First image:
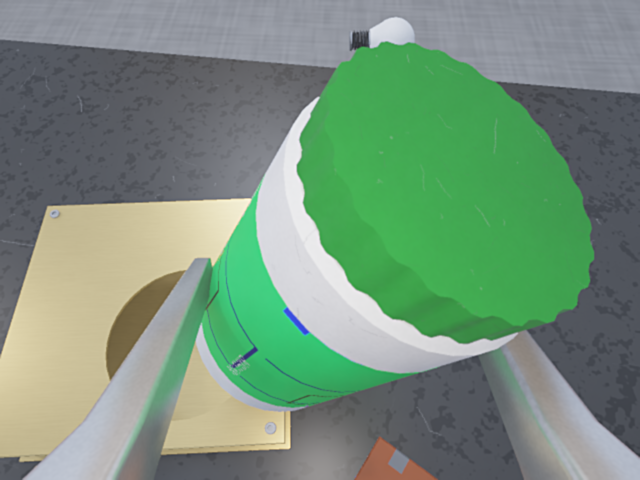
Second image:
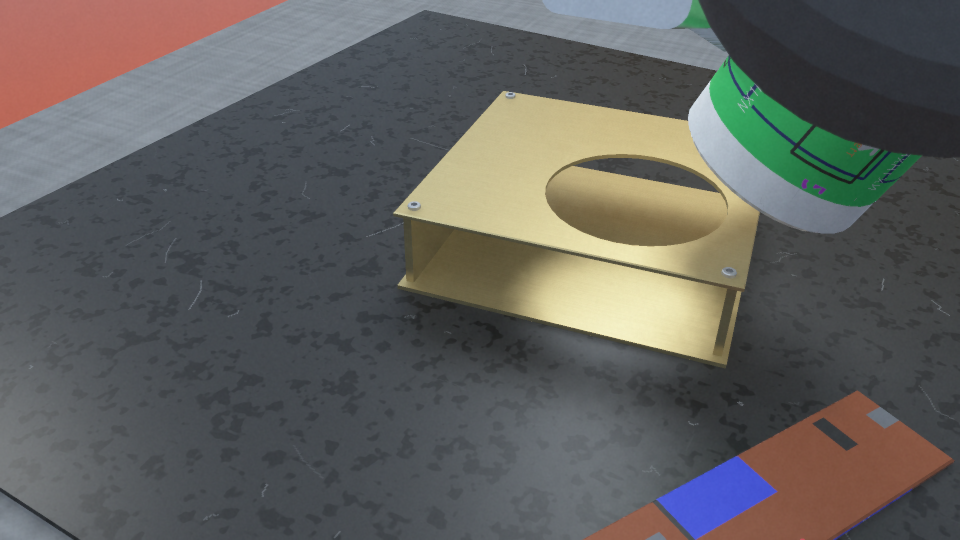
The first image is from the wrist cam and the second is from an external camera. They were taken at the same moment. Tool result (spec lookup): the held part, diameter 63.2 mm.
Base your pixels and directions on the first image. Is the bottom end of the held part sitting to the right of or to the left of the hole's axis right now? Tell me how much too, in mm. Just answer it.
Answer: 41.9 mm right
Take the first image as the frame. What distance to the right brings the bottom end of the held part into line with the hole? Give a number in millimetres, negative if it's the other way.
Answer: -41.9
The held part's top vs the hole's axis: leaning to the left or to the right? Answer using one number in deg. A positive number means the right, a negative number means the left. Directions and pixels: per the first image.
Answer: 25
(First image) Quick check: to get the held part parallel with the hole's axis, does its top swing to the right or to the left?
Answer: Left
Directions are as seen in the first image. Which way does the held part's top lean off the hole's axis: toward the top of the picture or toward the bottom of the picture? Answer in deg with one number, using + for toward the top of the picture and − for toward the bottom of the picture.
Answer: 0
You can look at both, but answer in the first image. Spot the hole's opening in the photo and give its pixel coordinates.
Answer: (183, 338)
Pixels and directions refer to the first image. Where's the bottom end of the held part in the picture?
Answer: (278, 323)
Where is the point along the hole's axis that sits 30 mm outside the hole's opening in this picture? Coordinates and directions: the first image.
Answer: (160, 315)
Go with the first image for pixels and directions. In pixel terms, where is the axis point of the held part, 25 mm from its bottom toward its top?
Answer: (303, 302)
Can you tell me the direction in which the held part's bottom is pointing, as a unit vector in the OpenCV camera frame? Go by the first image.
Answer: [-0.42, 0.43, 0.80]
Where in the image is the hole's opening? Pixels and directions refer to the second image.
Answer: (635, 196)
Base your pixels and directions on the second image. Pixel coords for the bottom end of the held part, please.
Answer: (768, 165)
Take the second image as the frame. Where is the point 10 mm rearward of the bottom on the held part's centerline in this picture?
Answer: (788, 142)
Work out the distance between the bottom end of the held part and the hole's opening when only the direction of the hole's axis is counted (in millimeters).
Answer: 21.8
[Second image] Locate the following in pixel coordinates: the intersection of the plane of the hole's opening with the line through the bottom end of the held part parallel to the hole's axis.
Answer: (755, 222)
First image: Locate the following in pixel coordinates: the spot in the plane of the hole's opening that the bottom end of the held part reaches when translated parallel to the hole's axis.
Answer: (282, 339)
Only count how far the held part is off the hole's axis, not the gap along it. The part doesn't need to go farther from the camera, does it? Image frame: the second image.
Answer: Yes, it does.
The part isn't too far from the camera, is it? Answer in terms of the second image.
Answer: No, it isn't.
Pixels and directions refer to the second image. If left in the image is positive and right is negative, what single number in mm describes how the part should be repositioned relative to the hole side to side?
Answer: +41.6 mm
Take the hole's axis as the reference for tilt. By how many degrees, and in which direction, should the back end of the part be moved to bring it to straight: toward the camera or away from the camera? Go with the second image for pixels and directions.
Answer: 3°, away from the camera
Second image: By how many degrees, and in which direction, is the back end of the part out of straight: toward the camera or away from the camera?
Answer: 3°, toward the camera
